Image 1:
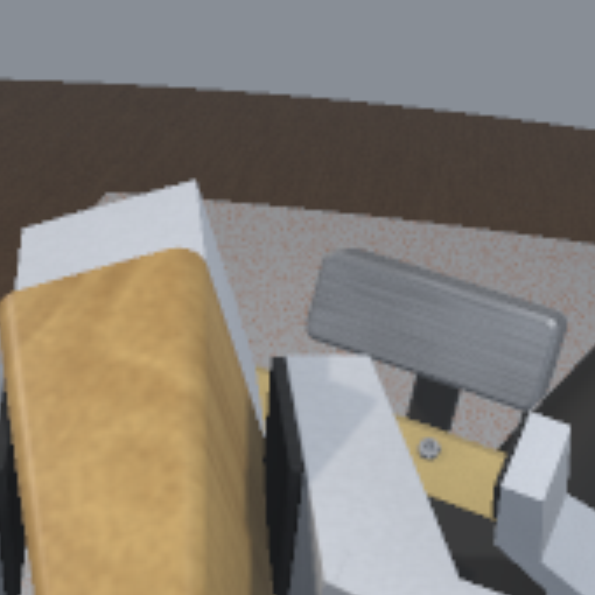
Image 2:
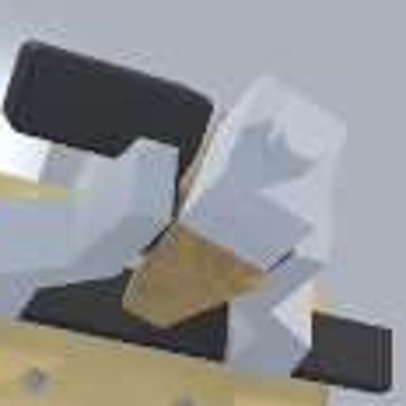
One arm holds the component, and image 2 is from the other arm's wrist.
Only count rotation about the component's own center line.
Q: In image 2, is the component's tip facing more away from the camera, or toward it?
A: toward
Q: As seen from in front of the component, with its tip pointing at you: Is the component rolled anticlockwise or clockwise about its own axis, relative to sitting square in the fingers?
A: clockwise
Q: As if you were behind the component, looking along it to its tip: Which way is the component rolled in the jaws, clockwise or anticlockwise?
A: anticlockwise
